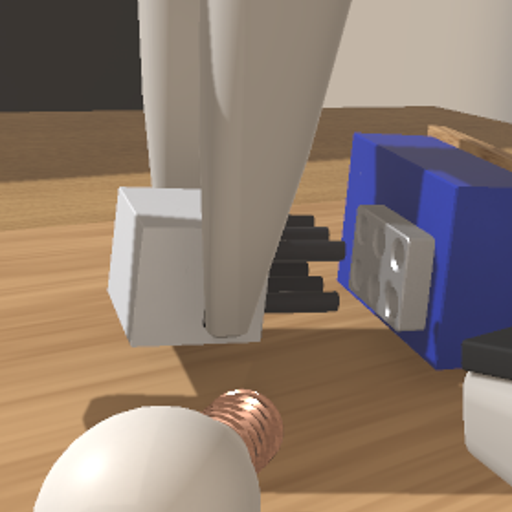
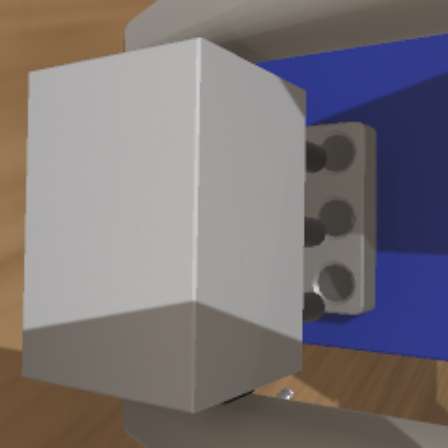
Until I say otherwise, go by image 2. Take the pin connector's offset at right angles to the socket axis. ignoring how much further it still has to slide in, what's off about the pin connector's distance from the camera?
it's too close
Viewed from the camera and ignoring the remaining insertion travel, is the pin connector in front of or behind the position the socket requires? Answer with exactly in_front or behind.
in_front
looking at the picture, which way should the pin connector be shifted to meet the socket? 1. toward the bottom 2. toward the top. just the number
2
